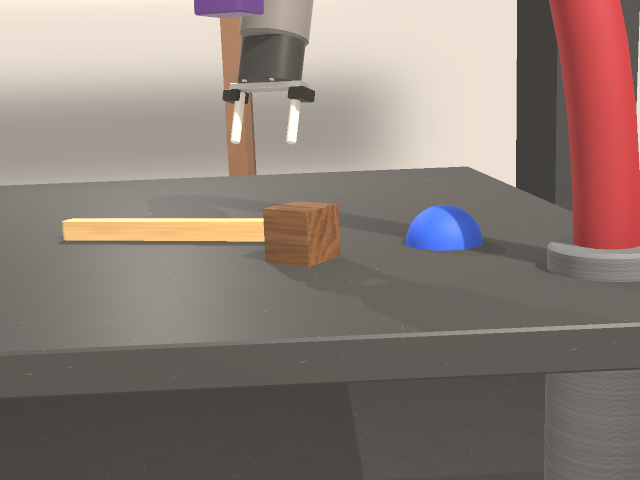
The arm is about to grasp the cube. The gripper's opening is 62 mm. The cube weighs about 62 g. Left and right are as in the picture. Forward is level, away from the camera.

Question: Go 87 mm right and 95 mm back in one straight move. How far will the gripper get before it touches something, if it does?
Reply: All the way
